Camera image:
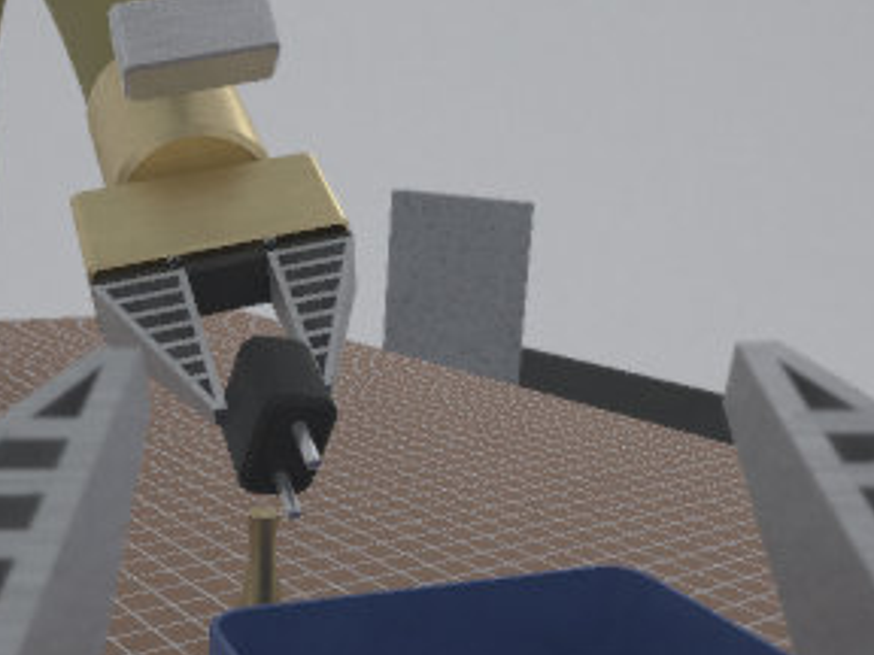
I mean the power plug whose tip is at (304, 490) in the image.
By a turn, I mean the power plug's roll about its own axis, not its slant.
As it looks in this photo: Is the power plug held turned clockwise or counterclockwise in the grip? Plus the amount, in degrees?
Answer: Clockwise, 22.5 deg

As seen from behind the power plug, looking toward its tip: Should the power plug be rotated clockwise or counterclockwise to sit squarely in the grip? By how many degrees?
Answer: Clockwise, 22.5 deg

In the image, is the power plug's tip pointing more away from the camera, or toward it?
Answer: Toward

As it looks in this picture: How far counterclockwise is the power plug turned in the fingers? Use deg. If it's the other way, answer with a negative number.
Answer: -22.5
